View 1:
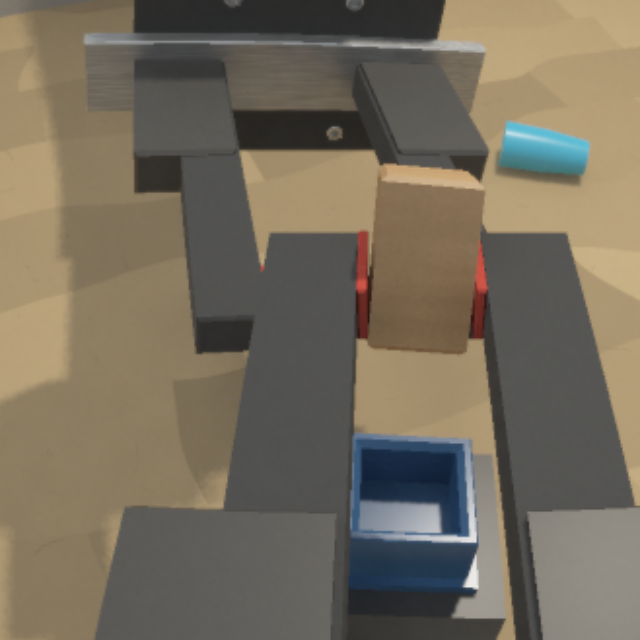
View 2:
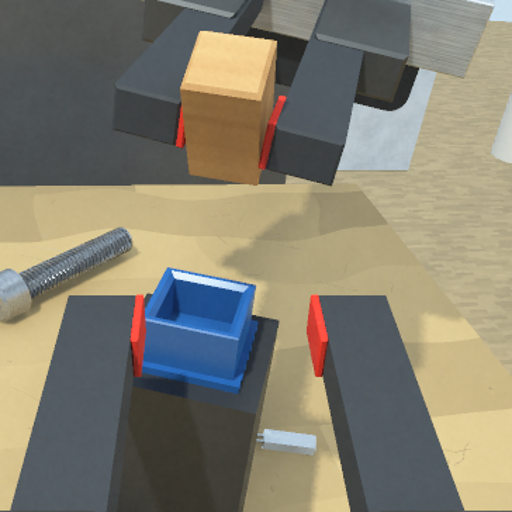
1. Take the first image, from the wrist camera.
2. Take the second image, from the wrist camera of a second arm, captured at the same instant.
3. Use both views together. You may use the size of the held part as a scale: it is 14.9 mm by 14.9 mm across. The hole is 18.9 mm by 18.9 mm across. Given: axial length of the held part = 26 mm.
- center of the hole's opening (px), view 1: (410, 486)
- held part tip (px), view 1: (413, 337)
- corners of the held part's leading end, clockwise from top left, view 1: (370, 322), (450, 328), (460, 354), (372, 348)
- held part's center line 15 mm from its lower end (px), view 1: (422, 244)
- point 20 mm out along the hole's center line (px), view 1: (422, 421)
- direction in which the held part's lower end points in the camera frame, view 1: [-0.09, 0.96, 0.25]
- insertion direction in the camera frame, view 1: [-0.08, 0.73, 0.68]
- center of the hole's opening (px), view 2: (200, 300)
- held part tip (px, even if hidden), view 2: (230, 155)
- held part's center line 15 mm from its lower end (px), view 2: (230, 105)
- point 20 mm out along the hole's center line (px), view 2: (207, 231)
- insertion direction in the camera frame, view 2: [-0.08, 0.78, 0.62]
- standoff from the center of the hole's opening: 40.0 mm
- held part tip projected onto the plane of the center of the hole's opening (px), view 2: (214, 304)
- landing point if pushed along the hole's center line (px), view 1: (391, 482)

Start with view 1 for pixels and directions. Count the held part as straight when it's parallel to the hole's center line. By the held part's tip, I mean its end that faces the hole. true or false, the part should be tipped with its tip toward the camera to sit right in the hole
false

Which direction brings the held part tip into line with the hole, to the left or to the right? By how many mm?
right, 3.7 mm

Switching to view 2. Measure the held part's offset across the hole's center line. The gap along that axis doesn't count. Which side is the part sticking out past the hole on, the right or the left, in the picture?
right
